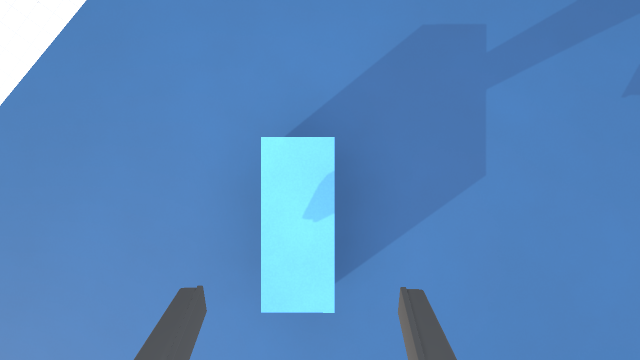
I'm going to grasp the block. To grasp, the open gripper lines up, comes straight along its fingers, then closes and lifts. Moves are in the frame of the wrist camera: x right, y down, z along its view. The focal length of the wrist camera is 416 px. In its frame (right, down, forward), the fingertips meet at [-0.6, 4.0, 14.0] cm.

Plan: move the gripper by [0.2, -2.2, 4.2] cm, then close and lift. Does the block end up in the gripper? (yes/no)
yes

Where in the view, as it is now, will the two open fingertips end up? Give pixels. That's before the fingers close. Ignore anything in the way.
[236, 220] and [385, 221]

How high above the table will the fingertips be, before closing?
2.1 cm

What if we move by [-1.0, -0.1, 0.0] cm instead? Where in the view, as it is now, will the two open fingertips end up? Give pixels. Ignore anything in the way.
[176, 295] and [370, 297]

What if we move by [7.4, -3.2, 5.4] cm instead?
[396, 196] and [536, 196]
